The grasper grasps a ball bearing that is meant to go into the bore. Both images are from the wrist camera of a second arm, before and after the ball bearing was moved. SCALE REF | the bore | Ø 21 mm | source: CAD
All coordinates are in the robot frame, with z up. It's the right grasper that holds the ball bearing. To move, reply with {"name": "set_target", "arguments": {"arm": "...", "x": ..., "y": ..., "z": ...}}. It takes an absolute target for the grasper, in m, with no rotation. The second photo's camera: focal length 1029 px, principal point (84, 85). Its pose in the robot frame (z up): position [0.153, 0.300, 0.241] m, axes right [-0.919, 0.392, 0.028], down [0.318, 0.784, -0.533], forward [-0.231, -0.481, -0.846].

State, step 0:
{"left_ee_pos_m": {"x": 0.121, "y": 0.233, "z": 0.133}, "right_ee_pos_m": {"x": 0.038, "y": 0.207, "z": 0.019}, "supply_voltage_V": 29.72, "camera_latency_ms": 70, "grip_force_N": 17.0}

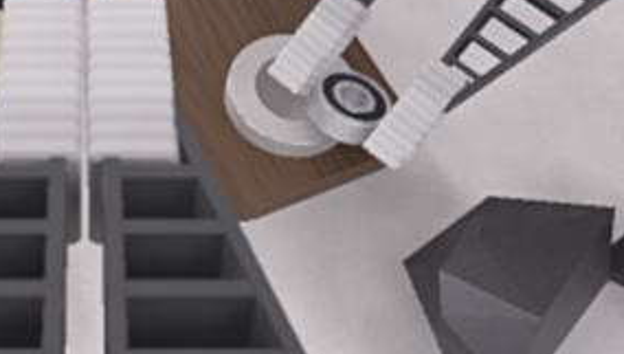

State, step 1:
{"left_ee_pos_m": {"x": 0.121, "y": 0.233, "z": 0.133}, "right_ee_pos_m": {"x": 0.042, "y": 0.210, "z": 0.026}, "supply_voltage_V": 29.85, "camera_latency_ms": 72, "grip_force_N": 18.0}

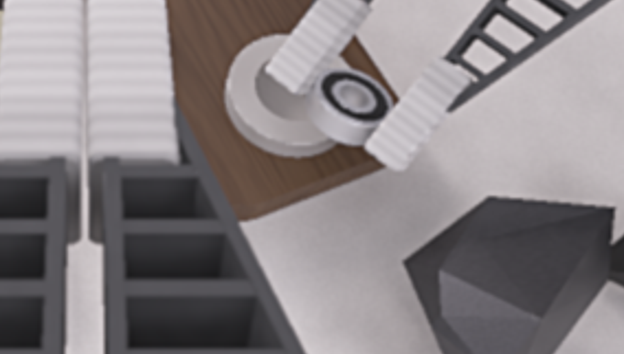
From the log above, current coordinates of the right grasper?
{"x": 0.042, "y": 0.210, "z": 0.026}
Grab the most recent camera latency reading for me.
72 ms
